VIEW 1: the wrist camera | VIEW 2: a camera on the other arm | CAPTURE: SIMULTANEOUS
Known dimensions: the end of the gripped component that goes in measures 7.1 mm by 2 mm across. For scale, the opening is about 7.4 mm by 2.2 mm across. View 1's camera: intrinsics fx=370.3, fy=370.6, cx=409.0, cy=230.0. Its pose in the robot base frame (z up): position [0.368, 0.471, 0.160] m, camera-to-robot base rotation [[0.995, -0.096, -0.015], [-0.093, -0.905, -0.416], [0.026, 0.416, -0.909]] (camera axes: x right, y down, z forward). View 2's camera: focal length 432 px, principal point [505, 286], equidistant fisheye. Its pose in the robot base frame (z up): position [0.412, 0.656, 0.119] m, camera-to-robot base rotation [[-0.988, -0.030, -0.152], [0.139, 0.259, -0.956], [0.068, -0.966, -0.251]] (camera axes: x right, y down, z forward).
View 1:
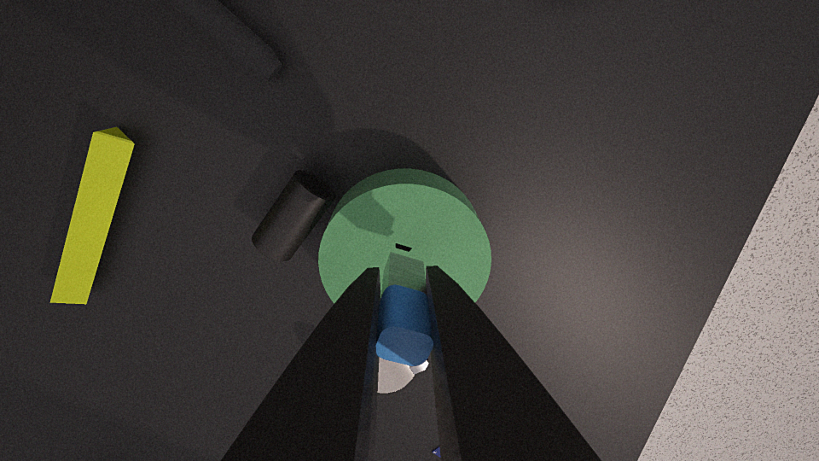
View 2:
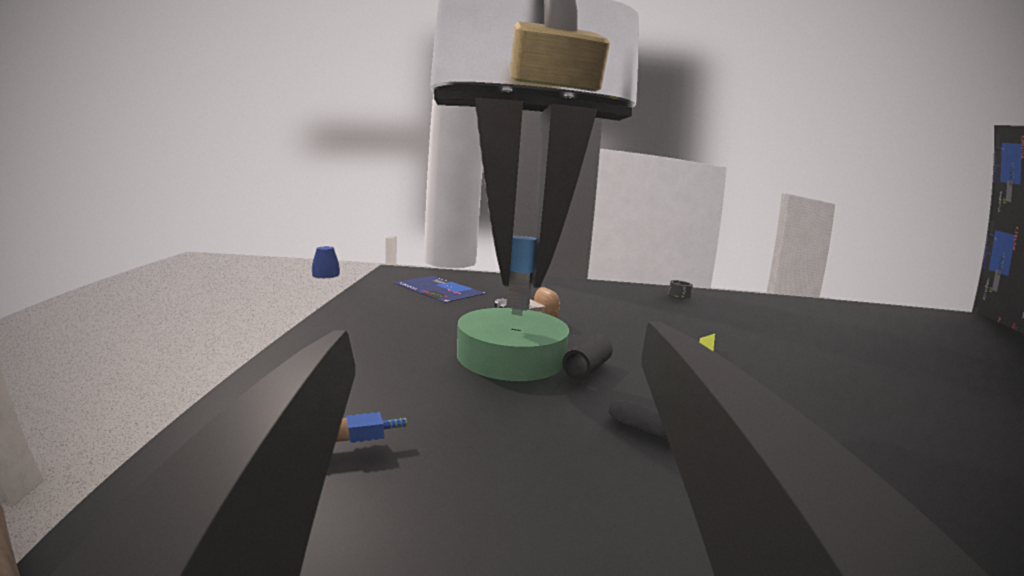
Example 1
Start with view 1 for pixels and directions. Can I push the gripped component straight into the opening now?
Yes. It's lined up and straight, so push it straight in.
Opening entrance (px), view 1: [403, 247]
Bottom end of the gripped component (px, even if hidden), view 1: [403, 259]
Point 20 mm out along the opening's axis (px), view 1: [403, 272]
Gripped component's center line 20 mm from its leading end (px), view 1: [403, 287]
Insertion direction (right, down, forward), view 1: [-0.03, -0.42, 0.91]
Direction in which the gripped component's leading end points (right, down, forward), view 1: [-0.02, -0.41, 0.91]
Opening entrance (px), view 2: [515, 329]
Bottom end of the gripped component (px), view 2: [517, 314]
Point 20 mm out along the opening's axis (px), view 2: [518, 300]
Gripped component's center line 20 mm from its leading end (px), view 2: [519, 284]
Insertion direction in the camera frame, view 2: [-0.07, 0.97, 0.25]
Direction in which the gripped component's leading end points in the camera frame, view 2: [-0.08, 0.96, 0.26]
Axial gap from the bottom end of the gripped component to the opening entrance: 10.1 mm
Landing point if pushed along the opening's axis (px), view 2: [516, 329]
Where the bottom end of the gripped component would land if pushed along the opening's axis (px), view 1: [403, 247]
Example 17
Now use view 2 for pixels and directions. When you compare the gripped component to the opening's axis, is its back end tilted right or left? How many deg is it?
0 degrees
